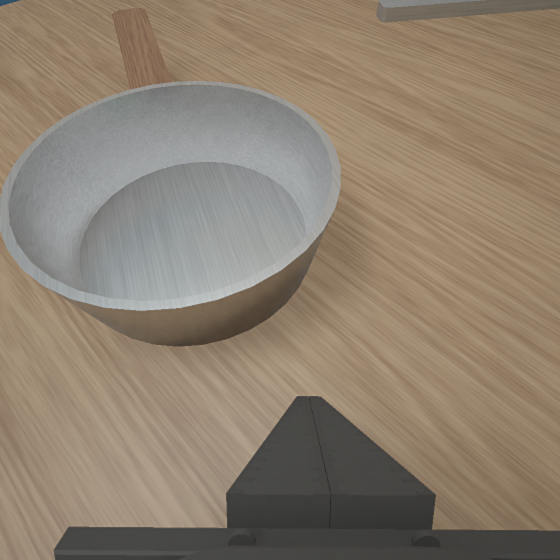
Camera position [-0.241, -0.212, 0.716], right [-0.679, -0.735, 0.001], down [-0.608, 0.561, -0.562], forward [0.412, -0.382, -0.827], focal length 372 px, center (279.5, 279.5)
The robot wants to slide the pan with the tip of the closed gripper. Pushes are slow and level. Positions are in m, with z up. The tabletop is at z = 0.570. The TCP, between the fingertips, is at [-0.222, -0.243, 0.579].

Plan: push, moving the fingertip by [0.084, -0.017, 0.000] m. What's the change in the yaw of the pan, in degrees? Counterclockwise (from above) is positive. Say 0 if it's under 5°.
0

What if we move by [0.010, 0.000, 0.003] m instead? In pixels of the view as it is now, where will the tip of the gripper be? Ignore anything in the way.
[288, 390]

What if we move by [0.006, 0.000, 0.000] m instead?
[297, 402]

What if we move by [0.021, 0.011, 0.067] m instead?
[225, 295]

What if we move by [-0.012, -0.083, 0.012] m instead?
[477, 284]

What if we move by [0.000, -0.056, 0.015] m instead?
[414, 301]
